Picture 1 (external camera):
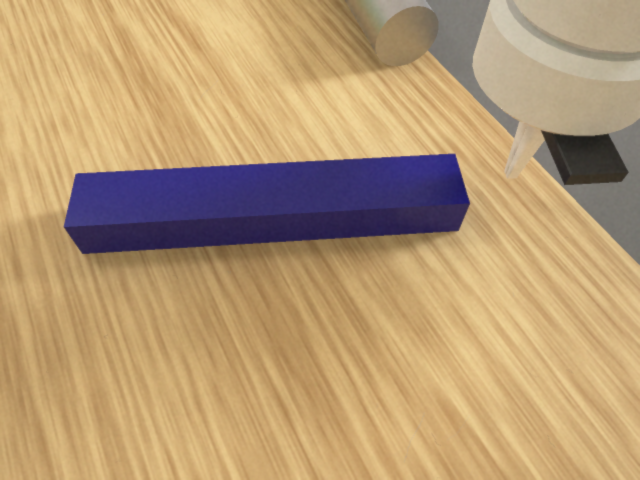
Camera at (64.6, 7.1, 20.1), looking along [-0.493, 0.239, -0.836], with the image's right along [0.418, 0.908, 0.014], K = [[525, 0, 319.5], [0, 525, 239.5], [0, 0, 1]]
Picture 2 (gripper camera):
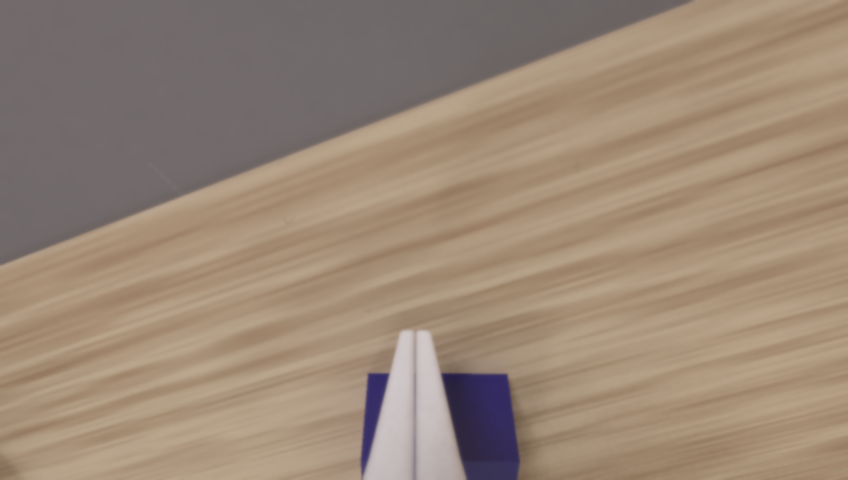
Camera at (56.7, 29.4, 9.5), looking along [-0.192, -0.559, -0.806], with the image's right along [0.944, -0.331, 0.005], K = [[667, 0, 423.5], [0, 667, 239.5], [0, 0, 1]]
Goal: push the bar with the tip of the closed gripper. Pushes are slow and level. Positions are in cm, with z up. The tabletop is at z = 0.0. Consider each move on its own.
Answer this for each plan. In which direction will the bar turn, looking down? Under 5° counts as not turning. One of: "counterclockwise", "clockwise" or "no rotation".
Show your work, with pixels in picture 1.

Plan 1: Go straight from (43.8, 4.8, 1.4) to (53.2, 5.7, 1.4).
Center of mass: (271, 202)
Path: (91, 139) to (160, 291)
Looking along the push, its line passes 6.0 cm right of the center of mass.
Pushing on the right turns it counterclockwise.
Answer: counterclockwise

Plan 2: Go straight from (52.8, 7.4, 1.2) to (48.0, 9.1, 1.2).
Center of mass: (271, 202)
Path: (199, 271) to (204, 176)
Looking along the push, its line passes 3.1 cm left of the center of mass.
Pushing on the left turns it clockwise.
Answer: clockwise

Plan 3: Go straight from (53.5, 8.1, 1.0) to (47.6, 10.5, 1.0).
Center of mass: (271, 202)
Path: (221, 280) to (230, 163)
Looking along the push, its line passes 2.0 cm left of the center of mass.
Pushing on the left turns it clockwise.
Answer: clockwise

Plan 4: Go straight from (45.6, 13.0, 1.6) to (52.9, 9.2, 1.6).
Center of mass: (271, 202)
Path: (261, 113) to (241, 252)
Looking along the push, its line passes 0.9 cm right of the center of mass.
Pushing on the right turns it counterclockwise.
Answer: counterclockwise

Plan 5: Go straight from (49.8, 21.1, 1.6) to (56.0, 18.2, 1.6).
Center of mass: (271, 202)
Path: (444, 120) to (466, 235)
Looking along the push, its line passes 8.4 cm left of the center of mass.
Pushing on the left turns it clockwise.
Answer: clockwise

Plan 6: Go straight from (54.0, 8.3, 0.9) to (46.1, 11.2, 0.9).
Center of mass: (271, 202)
Path: (232, 289) to (233, 139)
Looking along the push, its line passes 1.8 cm left of the center of mass.
Pushing on the left turns it clockwise.
Answer: clockwise
